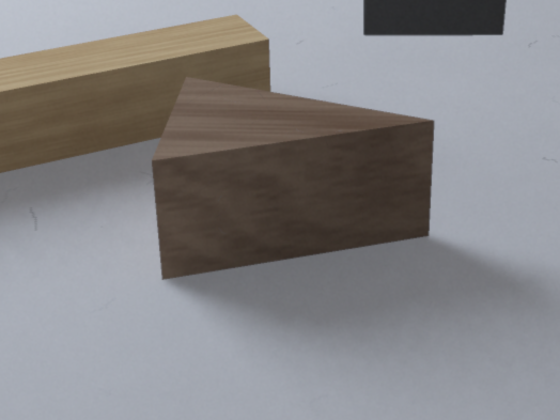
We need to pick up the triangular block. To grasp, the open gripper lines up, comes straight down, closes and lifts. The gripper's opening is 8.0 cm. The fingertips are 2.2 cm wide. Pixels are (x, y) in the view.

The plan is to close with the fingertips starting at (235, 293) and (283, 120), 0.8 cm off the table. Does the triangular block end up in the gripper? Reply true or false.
true
